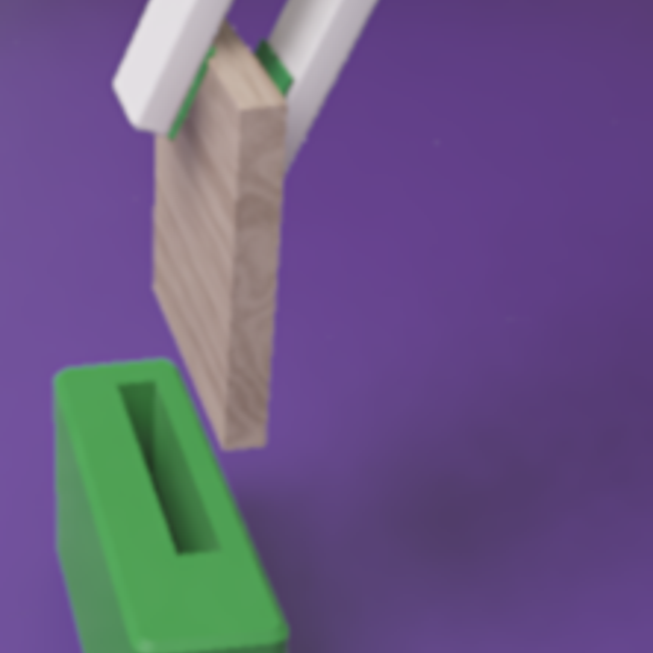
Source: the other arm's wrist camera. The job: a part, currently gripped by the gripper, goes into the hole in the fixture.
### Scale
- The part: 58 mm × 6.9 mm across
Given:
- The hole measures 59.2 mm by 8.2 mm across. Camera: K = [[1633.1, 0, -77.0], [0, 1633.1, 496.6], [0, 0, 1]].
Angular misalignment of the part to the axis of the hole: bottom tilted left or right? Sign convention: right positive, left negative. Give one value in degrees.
0
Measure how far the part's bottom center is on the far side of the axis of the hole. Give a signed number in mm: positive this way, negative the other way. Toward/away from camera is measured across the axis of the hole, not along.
-5.4
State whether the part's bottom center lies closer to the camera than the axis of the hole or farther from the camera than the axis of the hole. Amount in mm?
closer, 5.4 mm
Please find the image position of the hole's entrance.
(165, 461)
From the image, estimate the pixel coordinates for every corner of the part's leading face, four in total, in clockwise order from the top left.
(153, 288), (188, 285), (265, 447), (223, 451)
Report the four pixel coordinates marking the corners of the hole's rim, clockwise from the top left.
(116, 384), (155, 380), (222, 550), (176, 555)
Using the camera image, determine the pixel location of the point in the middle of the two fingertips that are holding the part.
(196, 132)
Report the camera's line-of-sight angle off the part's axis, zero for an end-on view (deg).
60°
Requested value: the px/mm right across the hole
5.3
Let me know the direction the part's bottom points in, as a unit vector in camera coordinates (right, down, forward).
[0.06, 0.82, 0.57]
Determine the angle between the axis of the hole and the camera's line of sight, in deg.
56°
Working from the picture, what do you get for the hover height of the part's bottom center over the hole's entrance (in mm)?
25.2 mm
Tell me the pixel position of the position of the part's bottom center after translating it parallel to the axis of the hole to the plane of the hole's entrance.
(200, 478)
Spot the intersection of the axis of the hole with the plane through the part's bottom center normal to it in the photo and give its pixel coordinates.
(168, 345)
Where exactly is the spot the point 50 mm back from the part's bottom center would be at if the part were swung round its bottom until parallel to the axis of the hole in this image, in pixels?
(215, 92)
